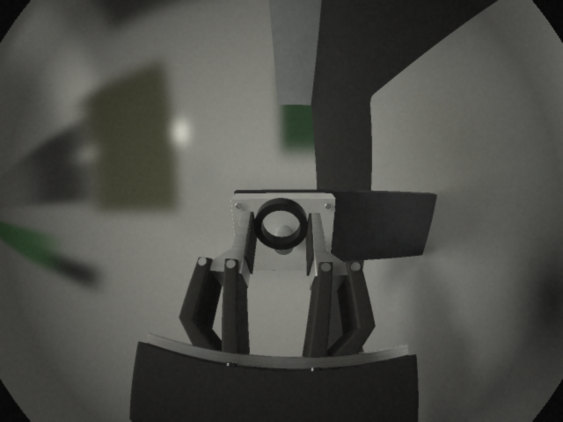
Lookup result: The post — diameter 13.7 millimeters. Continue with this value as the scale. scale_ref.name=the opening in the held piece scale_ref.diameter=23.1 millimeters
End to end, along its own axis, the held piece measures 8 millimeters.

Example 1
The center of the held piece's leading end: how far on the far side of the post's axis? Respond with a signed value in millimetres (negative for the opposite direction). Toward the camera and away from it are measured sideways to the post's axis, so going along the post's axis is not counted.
-19

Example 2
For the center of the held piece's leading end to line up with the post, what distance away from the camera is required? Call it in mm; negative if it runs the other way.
+19
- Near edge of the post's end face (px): x=284, y=237
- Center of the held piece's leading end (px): x=281, y=221
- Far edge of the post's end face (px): x=282, y=254

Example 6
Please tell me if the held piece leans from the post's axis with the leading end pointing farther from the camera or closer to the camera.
Closer

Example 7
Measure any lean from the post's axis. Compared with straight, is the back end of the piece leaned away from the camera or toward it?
Away from the camera
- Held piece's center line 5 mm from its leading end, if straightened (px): x=281, y=224
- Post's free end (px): x=283, y=246
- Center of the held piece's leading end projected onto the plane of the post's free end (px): x=281, y=220
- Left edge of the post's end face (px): x=273, y=245
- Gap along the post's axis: 2 mm
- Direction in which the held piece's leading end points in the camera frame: [0.03, -0.44, 0.90]
